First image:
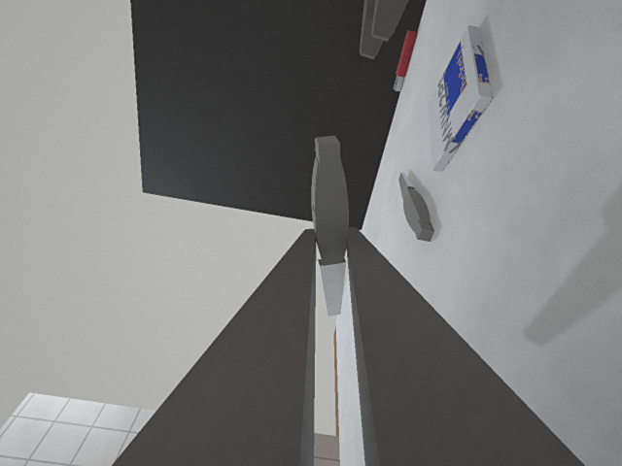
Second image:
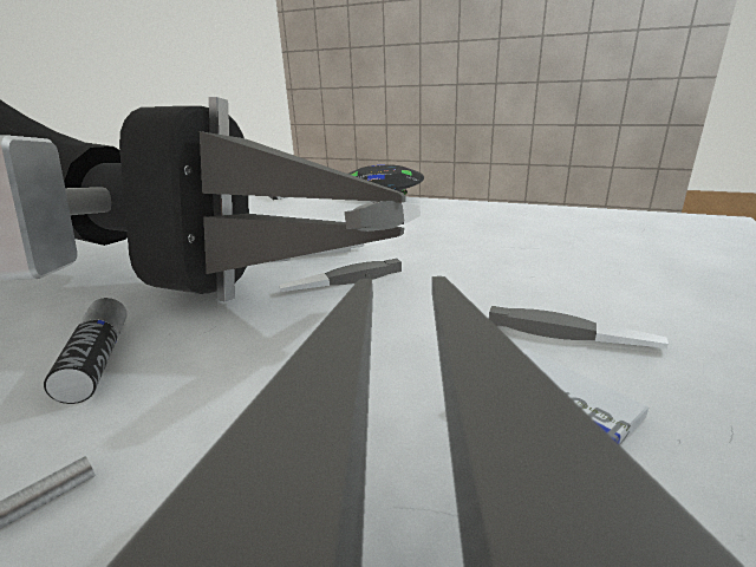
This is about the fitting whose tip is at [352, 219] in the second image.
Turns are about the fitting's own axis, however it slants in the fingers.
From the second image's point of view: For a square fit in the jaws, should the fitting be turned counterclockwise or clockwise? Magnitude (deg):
10.3° clockwise
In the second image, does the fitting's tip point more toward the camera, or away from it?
toward
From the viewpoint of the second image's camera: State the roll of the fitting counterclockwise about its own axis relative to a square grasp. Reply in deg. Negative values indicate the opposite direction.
10.3
